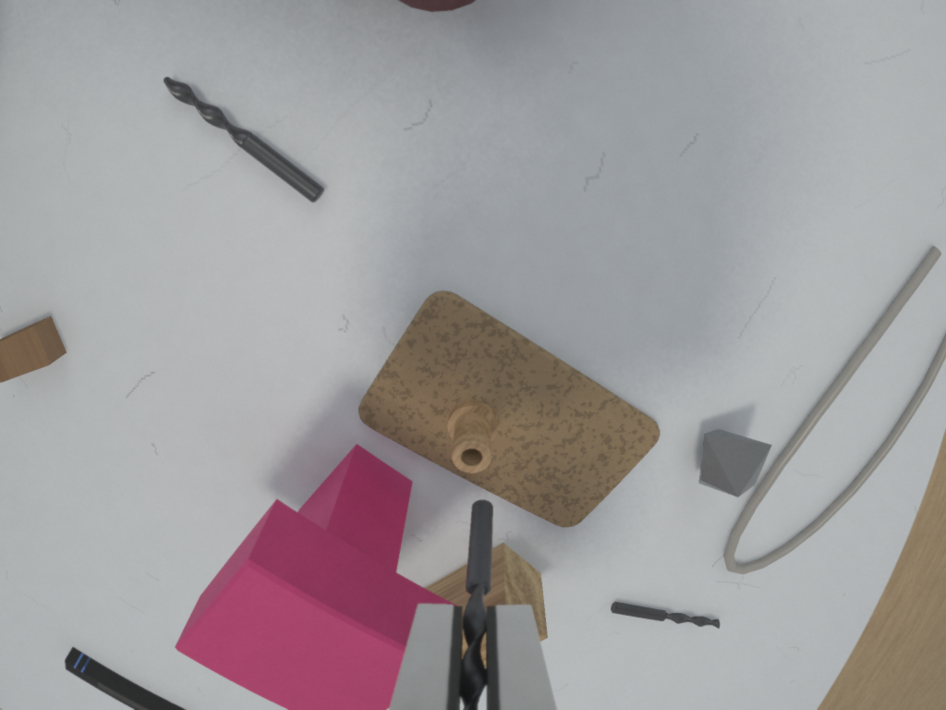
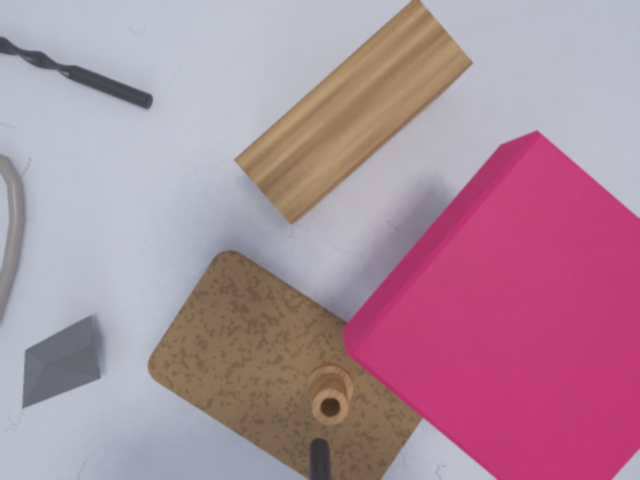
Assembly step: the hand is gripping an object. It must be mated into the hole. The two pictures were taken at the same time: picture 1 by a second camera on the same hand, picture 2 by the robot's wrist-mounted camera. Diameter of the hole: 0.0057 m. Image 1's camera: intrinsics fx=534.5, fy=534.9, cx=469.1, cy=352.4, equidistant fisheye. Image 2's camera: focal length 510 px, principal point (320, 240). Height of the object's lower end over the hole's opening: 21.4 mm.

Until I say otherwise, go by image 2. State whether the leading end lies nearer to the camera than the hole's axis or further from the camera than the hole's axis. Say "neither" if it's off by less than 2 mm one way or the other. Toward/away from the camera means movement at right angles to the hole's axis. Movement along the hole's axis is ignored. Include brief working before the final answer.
Image 2: leading end at (319, 447), hole at (330, 407)
Image 1: leading end at (482, 506), hole at (471, 458)
Let g be the gap along the axis, d the offset away from image 2's camera, and s the offset to the right in image 2
s ≈ -3.0 mm
In image 2 it looks 9.0 mm out along the axis: 0.36 g + 0.93 d + 0.03 s = 9.0
In image 1 it looks 11.2 mm out along the axis: 0.58 g - 0.81 d + 0.03 s = 11.2
Solving: g = 21.5 mm, d = 1.5 mm
=> neither
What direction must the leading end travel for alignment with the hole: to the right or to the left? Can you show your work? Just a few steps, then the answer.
Leading end at (319, 447), hole at (330, 407)
Gap along the axis ≈ 21.4 mm
Pushed straight in, it lands at (319, 412)
Its miss has a component of 10.5 px to the left
Scale that way ≈ 3.52 px/mm
Offset = 10.5 / 3.52 = 3.0 mm
=> right
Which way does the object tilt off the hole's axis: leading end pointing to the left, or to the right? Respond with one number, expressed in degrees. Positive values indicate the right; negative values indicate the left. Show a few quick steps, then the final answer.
Leading end at (319, 447)
10 mm back along its center line: (320, 467)
If it were straight, that would be at (318, 467)
The difference has a component of 1.3 px to the right
At about 4.5 px/mm, that's 1.3 / 4.5 = 0.3 mm
Its rear end leans asin(0.3 / 10) = 2° that way, so its leading end points to the left
=> -2
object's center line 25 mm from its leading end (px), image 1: (478, 587)
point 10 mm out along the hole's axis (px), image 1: (470, 481)
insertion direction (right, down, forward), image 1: [0.02, -0.41, 0.91]
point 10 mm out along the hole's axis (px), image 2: (330, 421)
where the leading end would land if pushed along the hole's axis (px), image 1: (482, 453)
